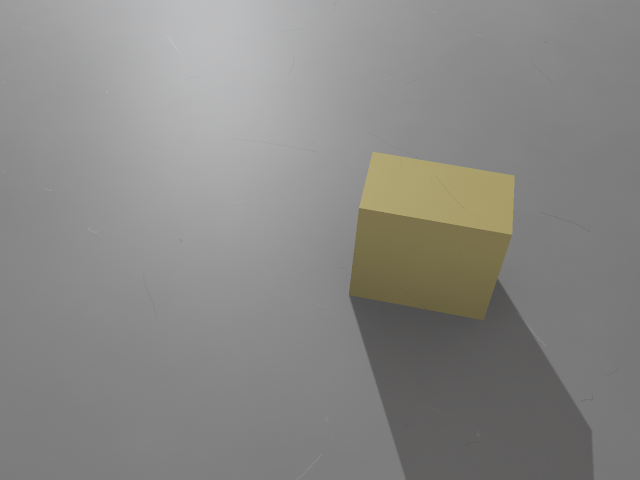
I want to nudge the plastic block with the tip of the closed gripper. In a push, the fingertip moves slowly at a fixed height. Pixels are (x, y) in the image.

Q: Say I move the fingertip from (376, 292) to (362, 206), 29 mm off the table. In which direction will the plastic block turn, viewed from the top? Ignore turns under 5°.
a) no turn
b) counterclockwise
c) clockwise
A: c
